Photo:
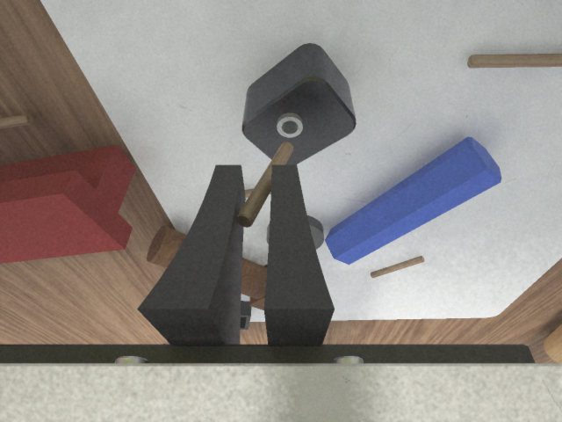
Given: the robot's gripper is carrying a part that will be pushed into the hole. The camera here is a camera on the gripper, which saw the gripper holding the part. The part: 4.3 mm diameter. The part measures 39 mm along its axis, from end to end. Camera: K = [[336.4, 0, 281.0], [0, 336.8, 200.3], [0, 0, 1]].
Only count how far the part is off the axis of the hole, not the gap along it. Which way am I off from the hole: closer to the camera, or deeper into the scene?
Deeper into the scene.
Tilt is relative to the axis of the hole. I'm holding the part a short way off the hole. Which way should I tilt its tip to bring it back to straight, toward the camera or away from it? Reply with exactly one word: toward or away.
toward
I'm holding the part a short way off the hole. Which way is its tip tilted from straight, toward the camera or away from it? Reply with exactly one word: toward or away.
away
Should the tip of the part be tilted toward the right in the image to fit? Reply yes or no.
no
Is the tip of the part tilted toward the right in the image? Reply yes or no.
yes
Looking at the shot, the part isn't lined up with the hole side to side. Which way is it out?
Left
